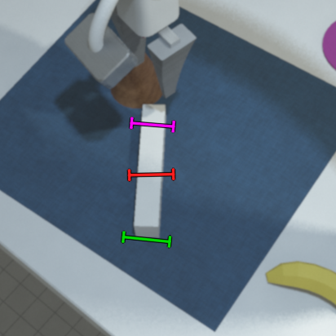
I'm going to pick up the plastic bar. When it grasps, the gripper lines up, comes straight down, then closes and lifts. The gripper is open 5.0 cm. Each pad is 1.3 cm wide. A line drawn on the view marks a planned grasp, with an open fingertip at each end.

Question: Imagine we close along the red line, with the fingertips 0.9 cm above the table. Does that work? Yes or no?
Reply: Yes
